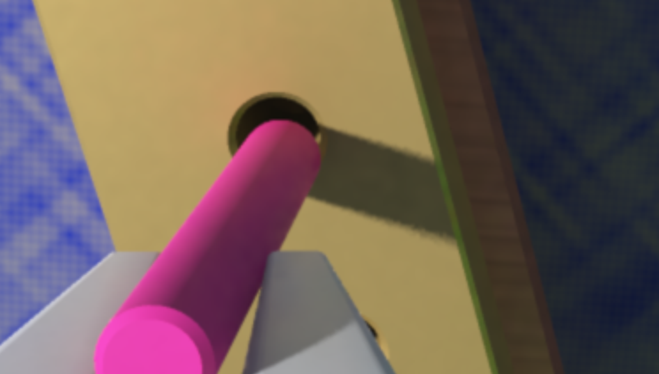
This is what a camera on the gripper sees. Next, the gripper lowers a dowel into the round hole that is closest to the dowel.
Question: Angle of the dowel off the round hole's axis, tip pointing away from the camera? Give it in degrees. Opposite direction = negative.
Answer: 5
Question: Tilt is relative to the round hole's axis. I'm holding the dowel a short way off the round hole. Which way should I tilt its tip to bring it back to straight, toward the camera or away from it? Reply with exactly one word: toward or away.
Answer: toward
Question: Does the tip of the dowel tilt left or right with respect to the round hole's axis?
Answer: Right
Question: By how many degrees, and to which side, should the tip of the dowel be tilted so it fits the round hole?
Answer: 4° to the left
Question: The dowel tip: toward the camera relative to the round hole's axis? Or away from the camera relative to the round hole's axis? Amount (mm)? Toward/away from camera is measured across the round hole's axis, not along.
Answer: Away, 0.7 mm
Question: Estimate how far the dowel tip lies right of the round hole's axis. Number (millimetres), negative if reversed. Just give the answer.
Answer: 0.7
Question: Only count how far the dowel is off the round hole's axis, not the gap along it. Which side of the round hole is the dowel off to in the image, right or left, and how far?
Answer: Right, 0.7 mm
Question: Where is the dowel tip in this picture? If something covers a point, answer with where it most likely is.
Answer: (282, 156)
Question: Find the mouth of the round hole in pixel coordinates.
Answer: (277, 139)
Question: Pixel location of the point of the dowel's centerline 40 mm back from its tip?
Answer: (161, 351)
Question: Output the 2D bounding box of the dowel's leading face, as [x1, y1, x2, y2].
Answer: [251, 125, 314, 187]
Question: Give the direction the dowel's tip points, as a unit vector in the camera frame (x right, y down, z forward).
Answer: [0.03, -0.17, 0.98]
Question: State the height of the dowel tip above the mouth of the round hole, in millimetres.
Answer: 1.3 mm
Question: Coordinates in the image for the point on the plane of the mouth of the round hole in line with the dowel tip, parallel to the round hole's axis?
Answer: (284, 150)
